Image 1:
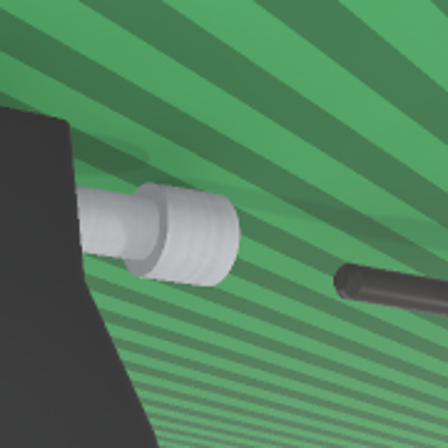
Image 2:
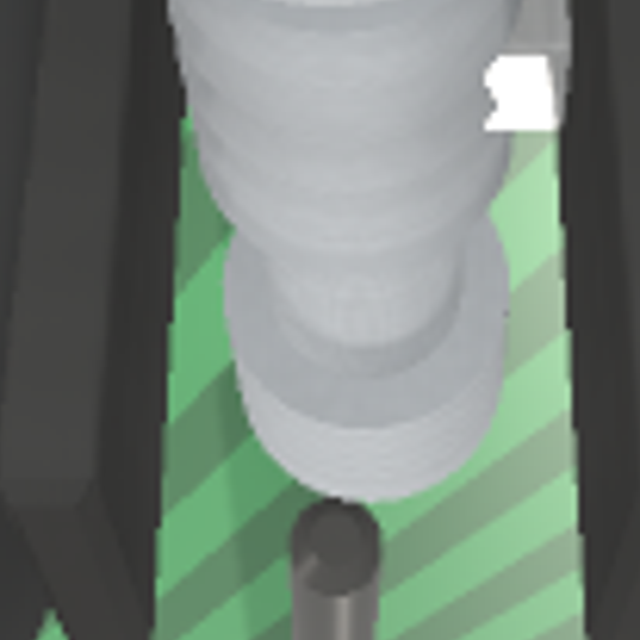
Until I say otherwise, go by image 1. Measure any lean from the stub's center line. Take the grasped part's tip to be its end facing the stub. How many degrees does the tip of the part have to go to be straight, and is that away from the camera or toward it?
2°, away from the camera

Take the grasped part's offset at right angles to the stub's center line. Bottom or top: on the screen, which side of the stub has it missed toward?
top

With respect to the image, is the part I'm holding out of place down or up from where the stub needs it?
up
